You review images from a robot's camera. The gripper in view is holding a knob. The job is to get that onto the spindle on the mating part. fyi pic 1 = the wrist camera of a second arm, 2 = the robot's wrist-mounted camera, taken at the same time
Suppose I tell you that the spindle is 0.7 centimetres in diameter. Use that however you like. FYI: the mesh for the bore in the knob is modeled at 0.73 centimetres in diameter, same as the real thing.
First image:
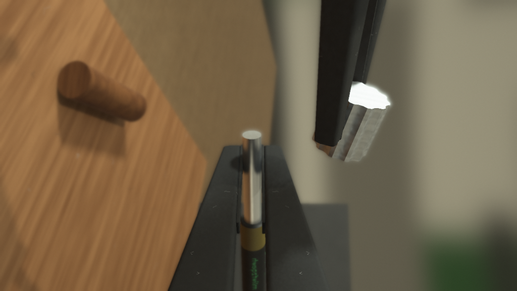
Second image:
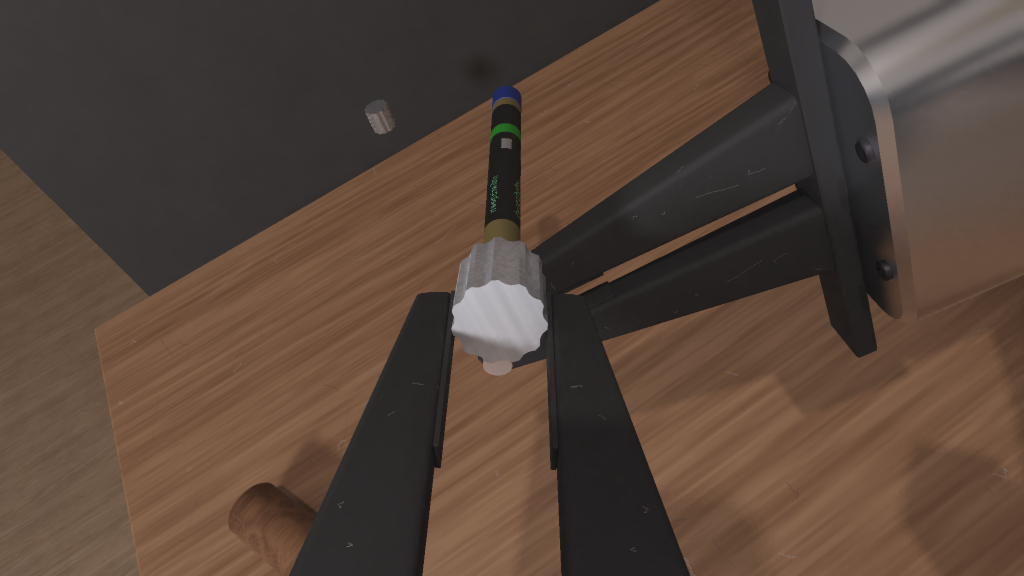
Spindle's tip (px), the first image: (251, 134)
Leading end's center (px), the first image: (338, 144)
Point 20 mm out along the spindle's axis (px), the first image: (251, 80)
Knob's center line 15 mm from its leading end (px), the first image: (356, 103)
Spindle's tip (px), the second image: (497, 365)
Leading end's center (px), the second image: (501, 276)
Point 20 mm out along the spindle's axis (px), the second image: (495, 434)
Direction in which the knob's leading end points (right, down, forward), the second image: [0.01, -0.47, 0.88]
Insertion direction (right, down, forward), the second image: [0.01, -0.67, 0.74]
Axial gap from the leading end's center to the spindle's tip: 3.8 mm
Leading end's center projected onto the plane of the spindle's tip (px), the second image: (502, 264)
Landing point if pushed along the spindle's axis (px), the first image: (337, 155)
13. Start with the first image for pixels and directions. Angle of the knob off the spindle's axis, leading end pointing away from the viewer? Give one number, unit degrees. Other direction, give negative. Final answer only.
4.4
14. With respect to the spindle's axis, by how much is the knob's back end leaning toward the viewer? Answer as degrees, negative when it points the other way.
4.4
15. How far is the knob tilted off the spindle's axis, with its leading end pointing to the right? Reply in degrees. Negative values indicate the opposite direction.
-12.9
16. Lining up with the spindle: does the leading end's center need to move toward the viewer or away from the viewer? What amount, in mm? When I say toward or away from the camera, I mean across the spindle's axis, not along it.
Away, 11.6 mm
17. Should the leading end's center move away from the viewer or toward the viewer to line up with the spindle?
Away
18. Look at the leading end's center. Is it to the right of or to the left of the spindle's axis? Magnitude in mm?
Right, 29.2 mm
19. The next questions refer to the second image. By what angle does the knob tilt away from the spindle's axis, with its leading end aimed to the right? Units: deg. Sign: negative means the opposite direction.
0.7
